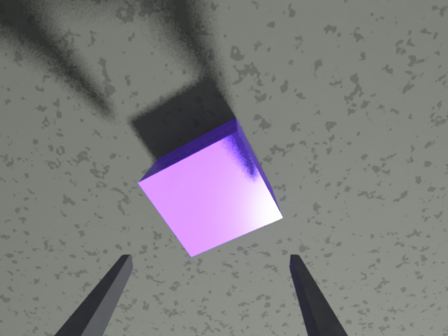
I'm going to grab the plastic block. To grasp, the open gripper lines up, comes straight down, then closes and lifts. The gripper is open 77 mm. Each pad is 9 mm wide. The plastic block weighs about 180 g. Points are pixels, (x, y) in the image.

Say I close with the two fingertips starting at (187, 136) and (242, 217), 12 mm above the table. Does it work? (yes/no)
yes
